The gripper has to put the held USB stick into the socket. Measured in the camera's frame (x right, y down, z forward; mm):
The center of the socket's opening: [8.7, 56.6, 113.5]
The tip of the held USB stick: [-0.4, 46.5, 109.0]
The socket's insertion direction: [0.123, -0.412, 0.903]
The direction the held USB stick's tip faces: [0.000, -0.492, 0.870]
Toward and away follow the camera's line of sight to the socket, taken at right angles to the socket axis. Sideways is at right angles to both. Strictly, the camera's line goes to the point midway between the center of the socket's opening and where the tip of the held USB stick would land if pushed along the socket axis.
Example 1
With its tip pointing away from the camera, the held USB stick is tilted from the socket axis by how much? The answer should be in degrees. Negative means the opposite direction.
-5
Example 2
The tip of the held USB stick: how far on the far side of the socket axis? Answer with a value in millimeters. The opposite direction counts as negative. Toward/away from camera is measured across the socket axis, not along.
-10.5
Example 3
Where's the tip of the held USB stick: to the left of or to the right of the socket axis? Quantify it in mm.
left, 9.7 mm
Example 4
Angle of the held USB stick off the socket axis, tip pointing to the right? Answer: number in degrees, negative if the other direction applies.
-7
